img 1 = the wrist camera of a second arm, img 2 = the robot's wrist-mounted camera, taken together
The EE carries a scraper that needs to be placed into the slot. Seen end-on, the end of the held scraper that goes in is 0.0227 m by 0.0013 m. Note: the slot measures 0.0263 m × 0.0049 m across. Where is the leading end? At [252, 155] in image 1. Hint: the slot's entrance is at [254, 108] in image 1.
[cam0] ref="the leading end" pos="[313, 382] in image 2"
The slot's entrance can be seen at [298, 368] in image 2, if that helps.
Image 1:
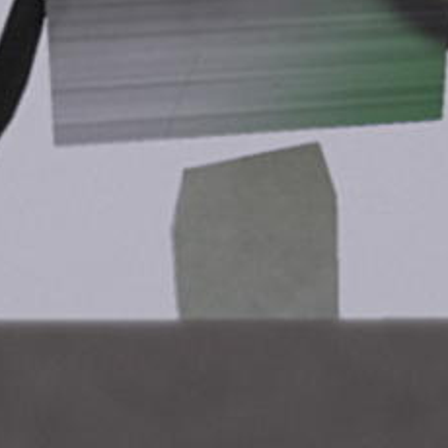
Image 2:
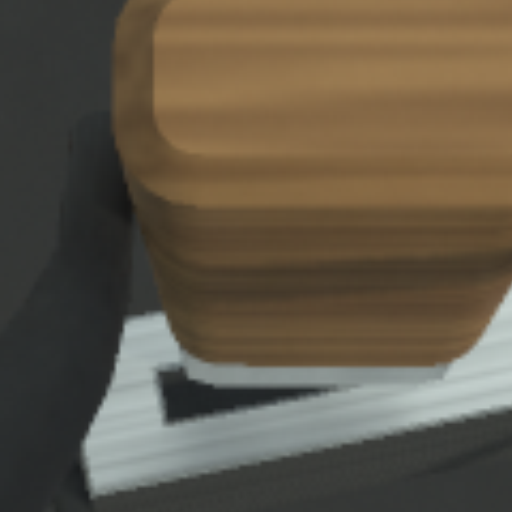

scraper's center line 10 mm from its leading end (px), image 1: [255, 226]
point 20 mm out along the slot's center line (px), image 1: [253, 246]
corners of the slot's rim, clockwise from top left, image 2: [157, 371], [427, 315], [439, 365], [167, 421]
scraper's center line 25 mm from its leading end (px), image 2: [318, 344]
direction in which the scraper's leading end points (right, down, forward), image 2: [0.02, 0.17, 0.98]
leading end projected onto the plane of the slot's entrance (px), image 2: [310, 391]
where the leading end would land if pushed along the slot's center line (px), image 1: [253, 116]
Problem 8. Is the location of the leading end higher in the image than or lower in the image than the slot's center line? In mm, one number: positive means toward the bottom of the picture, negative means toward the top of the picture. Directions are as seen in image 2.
2
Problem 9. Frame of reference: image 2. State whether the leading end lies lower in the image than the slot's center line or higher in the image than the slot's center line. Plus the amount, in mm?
lower, 2 mm
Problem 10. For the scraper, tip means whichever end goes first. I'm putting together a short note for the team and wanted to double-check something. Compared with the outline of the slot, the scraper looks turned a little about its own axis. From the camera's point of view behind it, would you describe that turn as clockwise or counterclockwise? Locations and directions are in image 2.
Clockwise
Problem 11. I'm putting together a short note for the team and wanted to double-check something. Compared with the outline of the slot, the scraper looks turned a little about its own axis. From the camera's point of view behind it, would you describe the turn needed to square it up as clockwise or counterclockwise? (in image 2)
Counterclockwise
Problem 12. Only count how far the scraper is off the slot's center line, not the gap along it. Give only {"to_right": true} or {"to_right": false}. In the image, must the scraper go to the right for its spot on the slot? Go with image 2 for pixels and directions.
{"to_right": false}
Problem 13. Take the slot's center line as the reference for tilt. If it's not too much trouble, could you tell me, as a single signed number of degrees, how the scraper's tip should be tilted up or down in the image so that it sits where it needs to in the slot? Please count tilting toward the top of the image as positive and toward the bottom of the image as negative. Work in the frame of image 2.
-2°
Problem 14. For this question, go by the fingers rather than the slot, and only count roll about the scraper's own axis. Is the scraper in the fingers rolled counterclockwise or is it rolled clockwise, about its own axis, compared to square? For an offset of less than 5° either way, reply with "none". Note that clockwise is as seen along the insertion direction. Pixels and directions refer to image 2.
none
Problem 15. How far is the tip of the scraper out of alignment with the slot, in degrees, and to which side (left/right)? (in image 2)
2 degrees, right
